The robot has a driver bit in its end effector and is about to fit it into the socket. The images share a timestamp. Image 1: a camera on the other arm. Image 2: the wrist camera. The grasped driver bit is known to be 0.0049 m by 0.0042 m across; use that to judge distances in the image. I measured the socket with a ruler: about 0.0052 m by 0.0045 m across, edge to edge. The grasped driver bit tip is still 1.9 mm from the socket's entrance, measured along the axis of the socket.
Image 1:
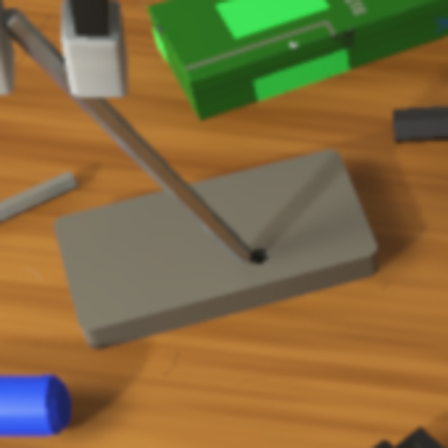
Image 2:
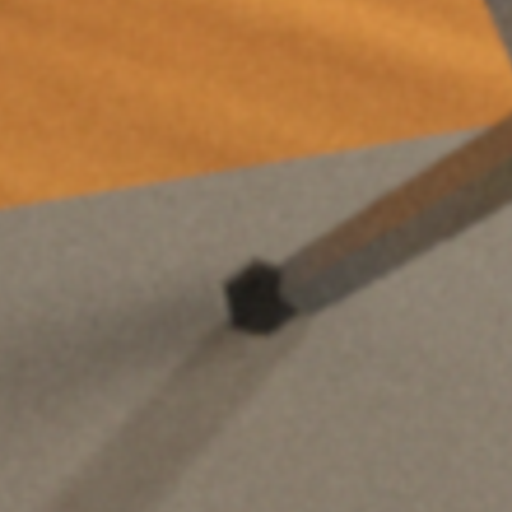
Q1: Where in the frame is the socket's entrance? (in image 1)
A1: (258, 255)

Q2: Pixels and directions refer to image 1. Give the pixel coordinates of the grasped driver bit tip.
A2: (243, 254)

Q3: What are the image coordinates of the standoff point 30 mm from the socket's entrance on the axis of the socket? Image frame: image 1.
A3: (236, 169)

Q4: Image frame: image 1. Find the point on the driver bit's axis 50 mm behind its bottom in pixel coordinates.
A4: (119, 129)

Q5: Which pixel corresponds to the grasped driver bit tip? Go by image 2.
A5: (309, 282)

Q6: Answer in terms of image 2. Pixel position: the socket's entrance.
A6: (259, 298)

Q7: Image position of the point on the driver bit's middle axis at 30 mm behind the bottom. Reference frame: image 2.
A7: (477, 181)

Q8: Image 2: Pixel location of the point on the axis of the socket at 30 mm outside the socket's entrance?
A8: (222, 218)

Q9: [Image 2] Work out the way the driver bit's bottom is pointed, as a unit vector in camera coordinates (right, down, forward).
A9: [-0.51, 0.21, 0.84]

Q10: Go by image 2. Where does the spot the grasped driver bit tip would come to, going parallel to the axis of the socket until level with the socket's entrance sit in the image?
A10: (311, 287)

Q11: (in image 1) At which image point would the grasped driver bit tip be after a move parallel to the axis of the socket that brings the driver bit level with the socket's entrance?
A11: (244, 259)

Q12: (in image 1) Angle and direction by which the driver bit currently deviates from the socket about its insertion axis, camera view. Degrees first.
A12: 12° clockwise

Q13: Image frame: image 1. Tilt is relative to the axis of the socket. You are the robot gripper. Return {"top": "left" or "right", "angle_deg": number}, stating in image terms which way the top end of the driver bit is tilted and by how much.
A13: {"top": "left", "angle_deg": 22}

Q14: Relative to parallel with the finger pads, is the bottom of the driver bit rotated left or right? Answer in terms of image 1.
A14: Right

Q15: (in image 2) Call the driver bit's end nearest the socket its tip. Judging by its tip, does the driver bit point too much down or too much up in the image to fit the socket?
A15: down

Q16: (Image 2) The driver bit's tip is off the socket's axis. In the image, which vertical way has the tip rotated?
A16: Down

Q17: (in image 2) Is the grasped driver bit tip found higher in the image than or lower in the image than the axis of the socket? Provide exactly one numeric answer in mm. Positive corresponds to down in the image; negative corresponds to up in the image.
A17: -1

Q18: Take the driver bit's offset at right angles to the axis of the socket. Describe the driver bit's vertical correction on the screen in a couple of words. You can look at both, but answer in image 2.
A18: Move it down
